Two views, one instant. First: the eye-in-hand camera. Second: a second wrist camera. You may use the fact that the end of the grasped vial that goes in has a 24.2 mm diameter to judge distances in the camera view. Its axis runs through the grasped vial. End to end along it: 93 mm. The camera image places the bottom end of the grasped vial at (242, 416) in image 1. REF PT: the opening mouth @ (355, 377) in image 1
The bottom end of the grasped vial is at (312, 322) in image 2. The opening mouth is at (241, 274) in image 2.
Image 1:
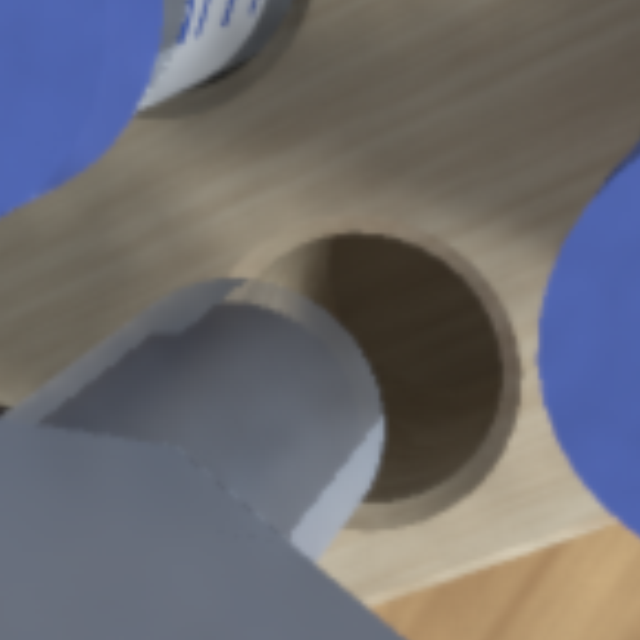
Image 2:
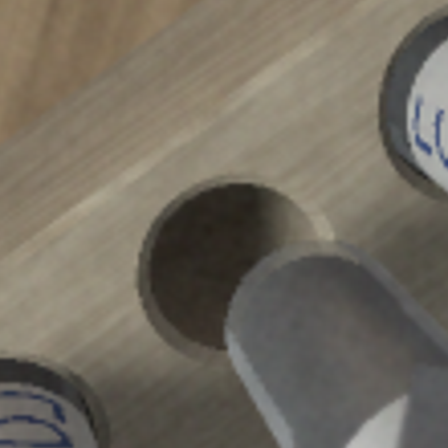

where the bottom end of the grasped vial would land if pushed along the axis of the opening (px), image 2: (277, 275)
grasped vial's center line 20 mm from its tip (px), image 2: (359, 384)
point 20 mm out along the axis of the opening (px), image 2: (277, 326)
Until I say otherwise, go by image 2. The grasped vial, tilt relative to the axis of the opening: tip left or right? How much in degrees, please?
0 degrees
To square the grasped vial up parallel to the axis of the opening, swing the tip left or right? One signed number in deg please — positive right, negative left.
0
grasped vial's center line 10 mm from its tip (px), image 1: (207, 452)
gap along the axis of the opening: 18.2 mm
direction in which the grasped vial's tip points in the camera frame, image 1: [0.40, -0.35, 0.85]
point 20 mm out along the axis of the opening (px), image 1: (297, 443)
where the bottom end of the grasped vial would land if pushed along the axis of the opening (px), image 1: (299, 359)
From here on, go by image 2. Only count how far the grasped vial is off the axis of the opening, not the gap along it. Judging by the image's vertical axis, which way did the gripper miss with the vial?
Down
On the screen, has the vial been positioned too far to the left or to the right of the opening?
It has been positioned too far to the right.
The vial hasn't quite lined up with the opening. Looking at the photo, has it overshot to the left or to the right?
It has overshot to the right.
